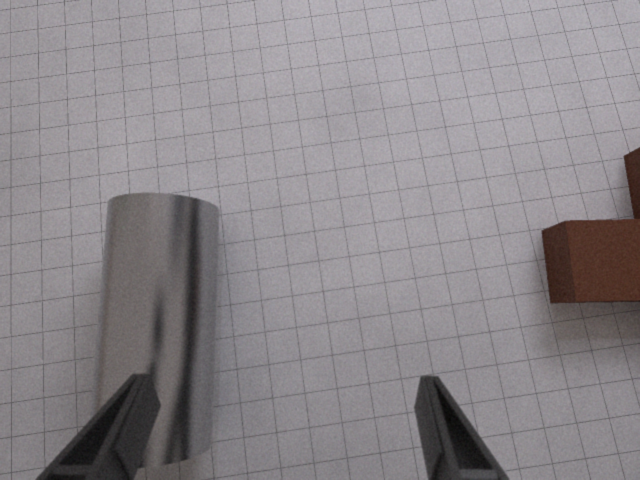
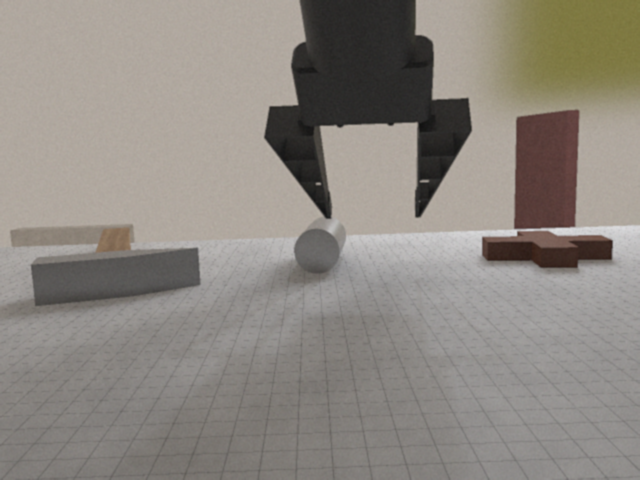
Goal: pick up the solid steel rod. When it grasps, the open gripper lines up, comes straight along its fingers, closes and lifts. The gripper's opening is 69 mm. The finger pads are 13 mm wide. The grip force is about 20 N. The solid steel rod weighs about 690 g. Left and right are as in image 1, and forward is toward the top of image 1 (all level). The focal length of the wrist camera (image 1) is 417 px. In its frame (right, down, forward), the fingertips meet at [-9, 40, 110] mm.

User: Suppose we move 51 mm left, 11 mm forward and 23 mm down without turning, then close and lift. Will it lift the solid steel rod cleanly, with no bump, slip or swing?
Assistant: Yes

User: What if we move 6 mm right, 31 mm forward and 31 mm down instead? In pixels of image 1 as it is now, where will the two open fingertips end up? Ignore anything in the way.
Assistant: [213, 284] and [409, 285]
